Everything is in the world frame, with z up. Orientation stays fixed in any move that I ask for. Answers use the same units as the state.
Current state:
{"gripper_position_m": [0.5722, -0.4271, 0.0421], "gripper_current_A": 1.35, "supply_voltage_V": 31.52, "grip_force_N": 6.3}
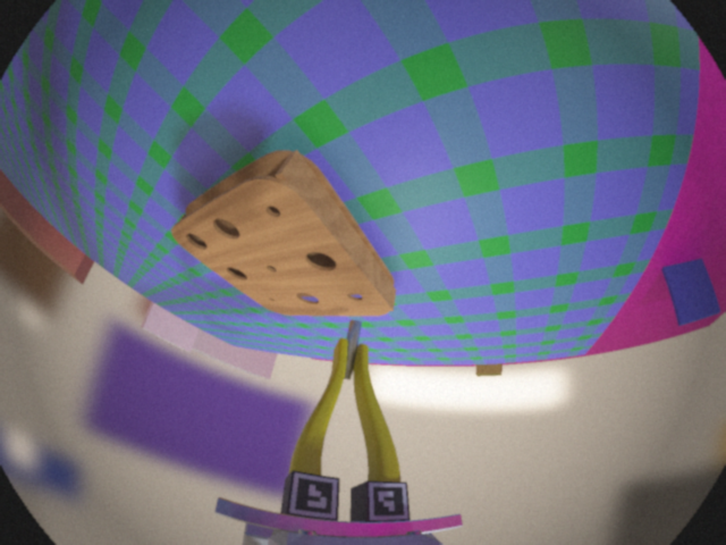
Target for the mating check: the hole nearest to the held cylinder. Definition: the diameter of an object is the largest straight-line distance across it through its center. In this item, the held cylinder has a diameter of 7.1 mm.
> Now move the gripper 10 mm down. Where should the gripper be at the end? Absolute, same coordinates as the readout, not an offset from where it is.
[0.5722, -0.4271, 0.0321]
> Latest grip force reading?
6.3 N
